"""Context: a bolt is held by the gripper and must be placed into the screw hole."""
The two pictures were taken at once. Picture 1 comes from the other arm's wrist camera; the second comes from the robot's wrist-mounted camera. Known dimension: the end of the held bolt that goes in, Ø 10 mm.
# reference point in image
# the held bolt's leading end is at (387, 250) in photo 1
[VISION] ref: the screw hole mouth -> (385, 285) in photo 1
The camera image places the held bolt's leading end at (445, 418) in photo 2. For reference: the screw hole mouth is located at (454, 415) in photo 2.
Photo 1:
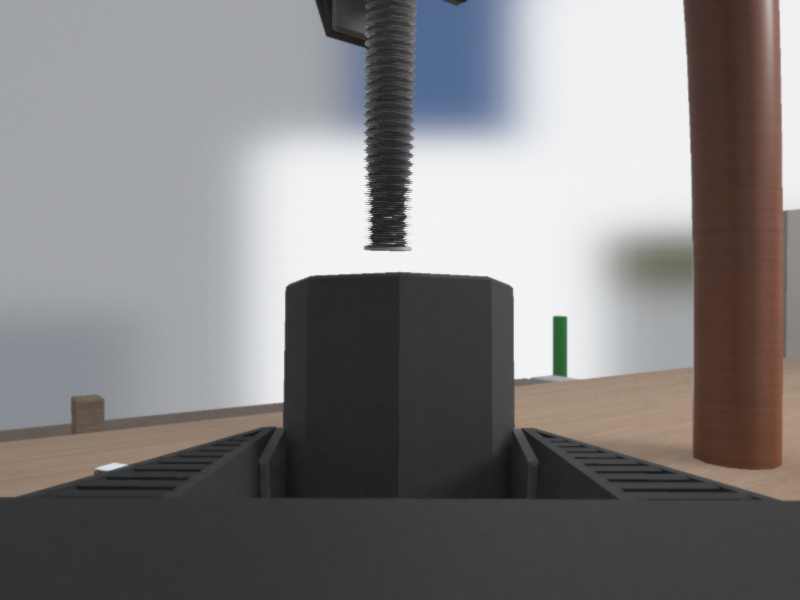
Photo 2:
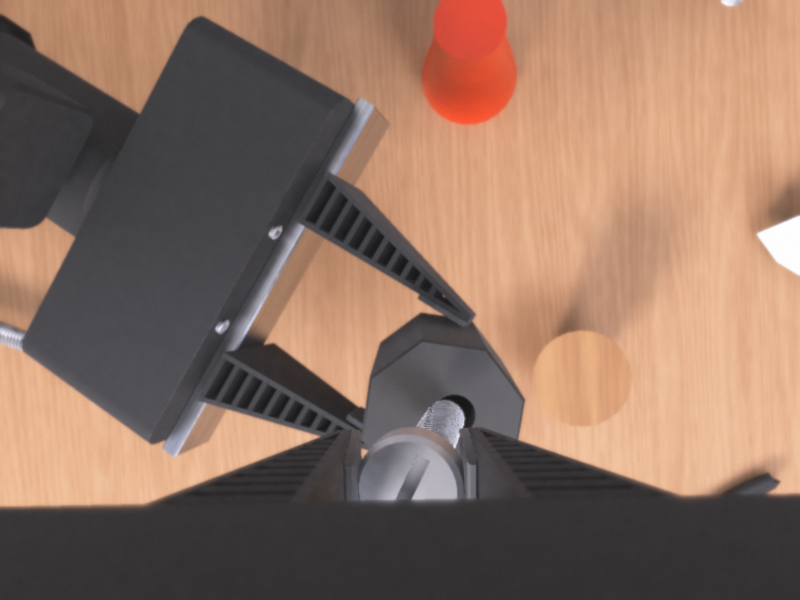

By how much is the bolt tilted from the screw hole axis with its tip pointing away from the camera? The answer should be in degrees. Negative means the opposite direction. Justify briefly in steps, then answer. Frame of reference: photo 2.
Tip at (445, 418)
50 mm back along its center line: (413, 478)
If it were straight, that would be at (456, 501)
The difference has a component of 27.4 px towards the camera
At about 5.33 px/mm, that's 27.4 / 5.33 = 5.1 mm
Its back end leans asin(5.1 / 50) = 6° that way, so its tip points away from the camera
Final answer: 6

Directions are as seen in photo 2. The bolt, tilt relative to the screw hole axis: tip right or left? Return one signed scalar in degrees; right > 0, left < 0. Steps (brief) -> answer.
Tip at (445, 418)
50 mm back along its center line: (413, 478)
If it were straight, that would be at (456, 501)
The difference has a component of 38.5 px left
At about 5.54 px/mm, that's 38.5 / 5.54 = 6.9 mm
Its back end leans asin(6.9 / 50) = 8° that way, so its tip points right
Final answer: 8

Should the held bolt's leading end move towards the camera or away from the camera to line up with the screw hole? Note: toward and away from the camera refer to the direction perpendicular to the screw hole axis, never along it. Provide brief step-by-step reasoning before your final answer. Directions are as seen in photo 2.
Photo 2: tip at (445, 418), screw hole at (454, 415)
Photo 1: tip at (387, 250), screw hole at (385, 285)
Let g be the gap along the axis, d the offset away from photo 2's camera, and s the offset to the right in photo 2
s ≈ -2.5 mm
In photo 2 it looks 0.4 mm out along the axis: 0.29 g + 0.96 d + 0.02 s = 0.4
In photo 1 it looks 6.8 mm out along the axis: 1.0 g - 0.06 d - 0.07 s = 6.8
Solving: g = 6.5 mm, d = -1.5 mm
Final answer: away

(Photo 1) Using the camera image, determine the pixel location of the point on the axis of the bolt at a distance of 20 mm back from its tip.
(389, 147)

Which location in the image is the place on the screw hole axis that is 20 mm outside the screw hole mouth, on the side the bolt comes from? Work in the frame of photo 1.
(386, 186)

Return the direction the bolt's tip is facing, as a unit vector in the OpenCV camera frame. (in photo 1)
[-0.02, 0.99, 0.10]

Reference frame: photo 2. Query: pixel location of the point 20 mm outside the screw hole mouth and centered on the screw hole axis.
(459, 440)

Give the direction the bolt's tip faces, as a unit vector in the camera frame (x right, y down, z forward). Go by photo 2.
[0.18, -0.04, 0.98]

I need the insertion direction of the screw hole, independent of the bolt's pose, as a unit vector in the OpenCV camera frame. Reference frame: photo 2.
[0.03, -0.12, 0.99]

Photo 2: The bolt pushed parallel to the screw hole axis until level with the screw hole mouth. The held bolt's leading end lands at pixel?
(444, 411)

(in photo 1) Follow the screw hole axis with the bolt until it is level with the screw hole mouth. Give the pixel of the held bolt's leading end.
(387, 283)

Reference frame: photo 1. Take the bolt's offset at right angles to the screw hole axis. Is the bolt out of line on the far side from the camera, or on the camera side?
On the camera side, 2.9 mm.

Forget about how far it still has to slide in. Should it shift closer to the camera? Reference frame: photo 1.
No

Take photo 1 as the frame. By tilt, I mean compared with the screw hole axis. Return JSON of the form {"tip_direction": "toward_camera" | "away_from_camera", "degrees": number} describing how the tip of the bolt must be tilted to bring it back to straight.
{"tip_direction": "toward_camera", "degrees": 10}

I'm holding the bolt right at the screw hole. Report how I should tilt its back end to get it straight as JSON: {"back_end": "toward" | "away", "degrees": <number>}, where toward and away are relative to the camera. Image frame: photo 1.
{"back_end": "away", "degrees": 10}
